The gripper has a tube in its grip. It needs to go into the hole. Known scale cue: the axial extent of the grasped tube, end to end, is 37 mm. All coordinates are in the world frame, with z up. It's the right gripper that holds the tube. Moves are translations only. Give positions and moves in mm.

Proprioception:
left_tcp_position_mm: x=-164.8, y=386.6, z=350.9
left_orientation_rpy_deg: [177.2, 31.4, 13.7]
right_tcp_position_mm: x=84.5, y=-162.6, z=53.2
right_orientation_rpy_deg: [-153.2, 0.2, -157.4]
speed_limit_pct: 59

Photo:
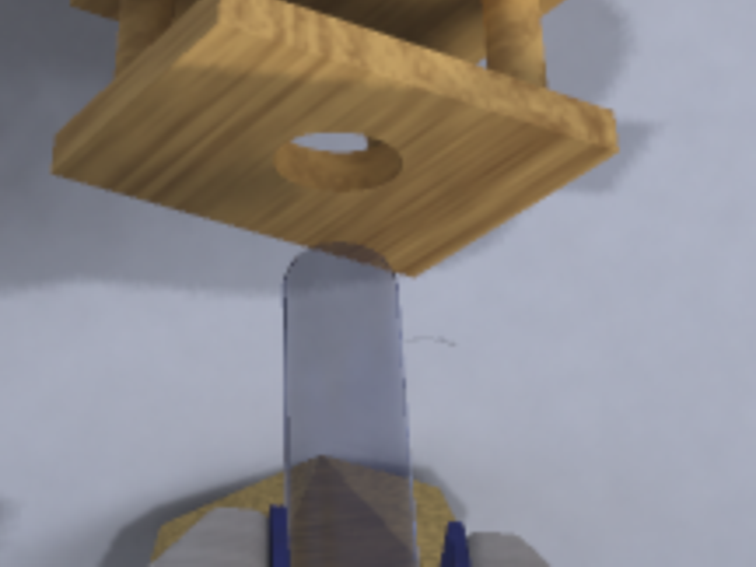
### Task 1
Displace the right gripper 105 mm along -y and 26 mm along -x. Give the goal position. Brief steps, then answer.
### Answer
Now at x=84.5, y=-162.6, z=53.2
Move by x=-26.0, y=-105.0, z=0.0
x: 84.5 - 26.0 = 58.5
y: -162.6 - 105.0 = -267.6
z: 53.2 + 0.0 = 53.2
Answer: x=58.5, y=-267.6, z=53.2
